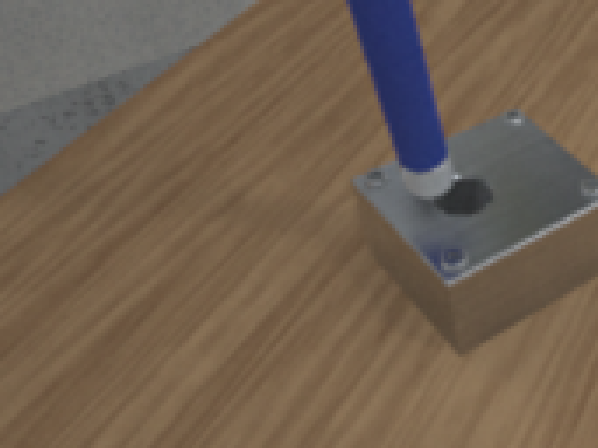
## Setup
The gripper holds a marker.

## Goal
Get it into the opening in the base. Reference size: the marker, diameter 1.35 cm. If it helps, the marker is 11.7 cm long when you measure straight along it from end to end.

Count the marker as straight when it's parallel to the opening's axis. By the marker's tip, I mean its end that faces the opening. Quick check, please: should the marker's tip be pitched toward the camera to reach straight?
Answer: Yes
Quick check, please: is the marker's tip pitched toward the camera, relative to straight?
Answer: No
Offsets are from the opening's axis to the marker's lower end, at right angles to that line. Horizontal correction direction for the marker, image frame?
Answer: right
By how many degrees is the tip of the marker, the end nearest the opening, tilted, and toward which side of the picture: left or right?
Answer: 3° to the right
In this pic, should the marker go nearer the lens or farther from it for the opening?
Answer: Nearer
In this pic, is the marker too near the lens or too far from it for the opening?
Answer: Too far
